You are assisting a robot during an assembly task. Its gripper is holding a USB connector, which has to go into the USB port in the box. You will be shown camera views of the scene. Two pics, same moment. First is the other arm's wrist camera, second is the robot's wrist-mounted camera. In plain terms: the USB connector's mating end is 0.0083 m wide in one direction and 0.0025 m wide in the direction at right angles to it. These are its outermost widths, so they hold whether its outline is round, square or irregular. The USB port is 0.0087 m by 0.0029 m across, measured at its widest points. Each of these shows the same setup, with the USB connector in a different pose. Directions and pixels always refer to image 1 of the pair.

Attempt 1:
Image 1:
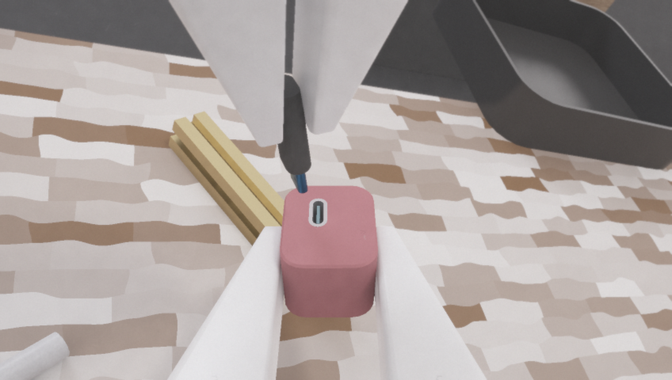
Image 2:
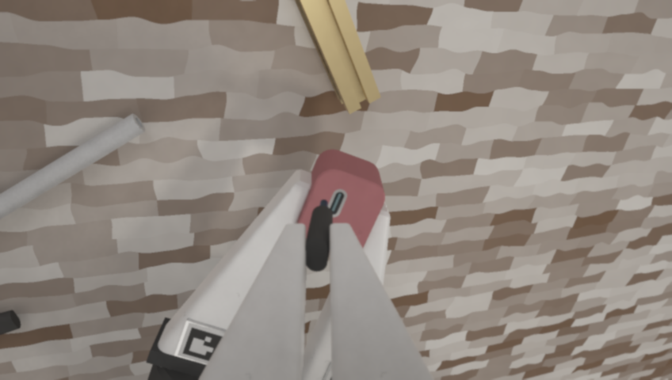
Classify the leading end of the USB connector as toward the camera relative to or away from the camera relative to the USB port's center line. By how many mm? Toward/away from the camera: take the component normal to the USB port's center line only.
Away, 0.5 mm
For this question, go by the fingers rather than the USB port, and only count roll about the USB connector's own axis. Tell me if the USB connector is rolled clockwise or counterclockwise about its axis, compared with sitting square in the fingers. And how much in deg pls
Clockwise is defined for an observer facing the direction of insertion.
0°
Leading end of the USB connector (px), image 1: [299, 183]
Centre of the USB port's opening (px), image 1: [318, 212]

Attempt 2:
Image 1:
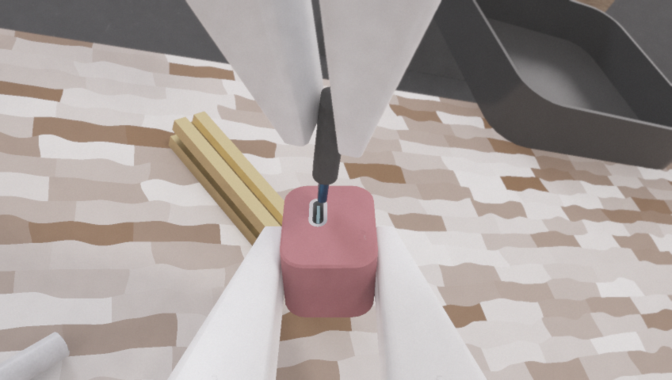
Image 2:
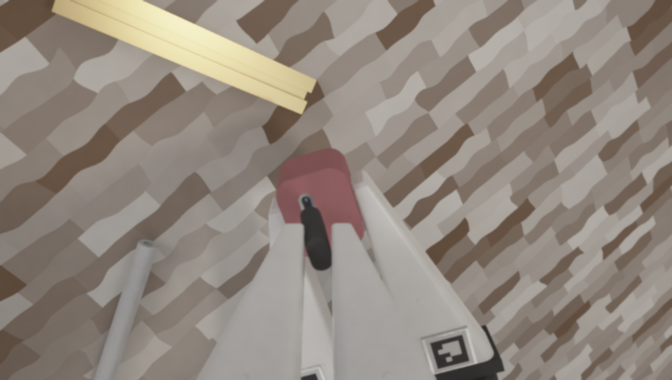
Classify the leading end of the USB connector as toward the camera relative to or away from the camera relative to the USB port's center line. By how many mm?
Away, 1.0 mm
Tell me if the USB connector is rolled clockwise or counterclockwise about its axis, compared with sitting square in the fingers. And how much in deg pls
Counterclockwise, 17°
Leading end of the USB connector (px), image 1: [322, 192]
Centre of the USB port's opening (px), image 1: [318, 212]

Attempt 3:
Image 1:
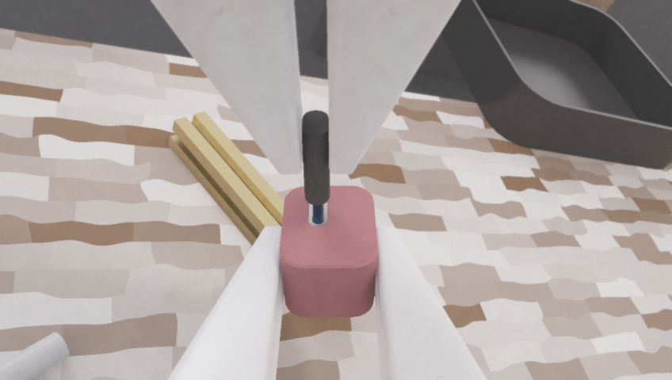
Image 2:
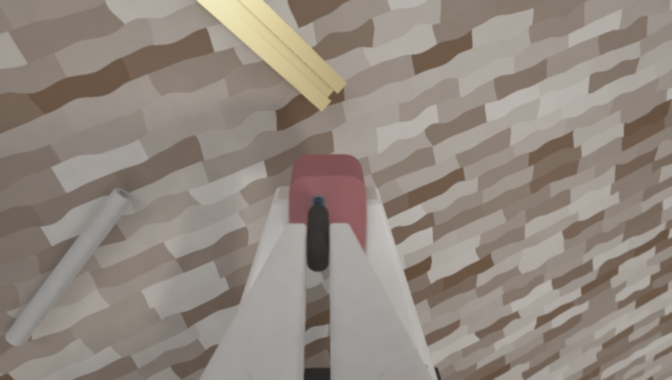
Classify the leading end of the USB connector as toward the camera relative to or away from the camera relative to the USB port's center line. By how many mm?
0.0 mm
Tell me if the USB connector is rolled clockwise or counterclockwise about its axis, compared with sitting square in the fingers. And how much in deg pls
0°
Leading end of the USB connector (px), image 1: [318, 211]
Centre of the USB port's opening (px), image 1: [318, 212]
